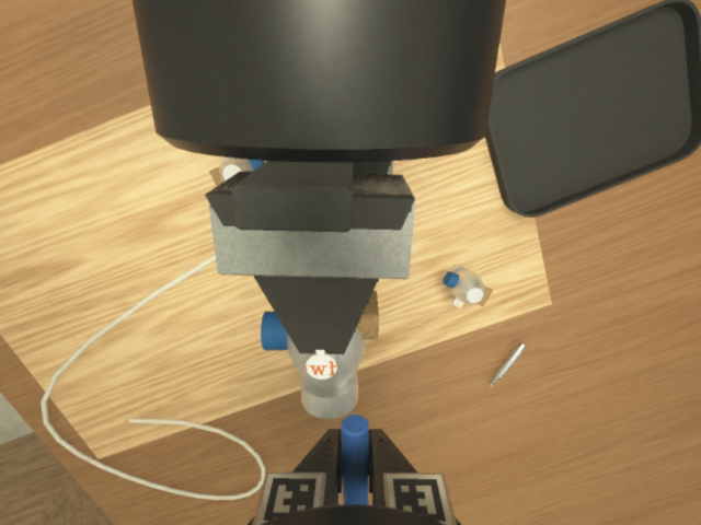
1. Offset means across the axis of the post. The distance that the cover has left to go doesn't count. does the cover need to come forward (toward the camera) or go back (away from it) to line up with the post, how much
forward, 6 mm
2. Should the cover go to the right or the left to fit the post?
It should go to the right.
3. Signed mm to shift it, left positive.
-8 mm
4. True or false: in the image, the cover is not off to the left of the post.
False
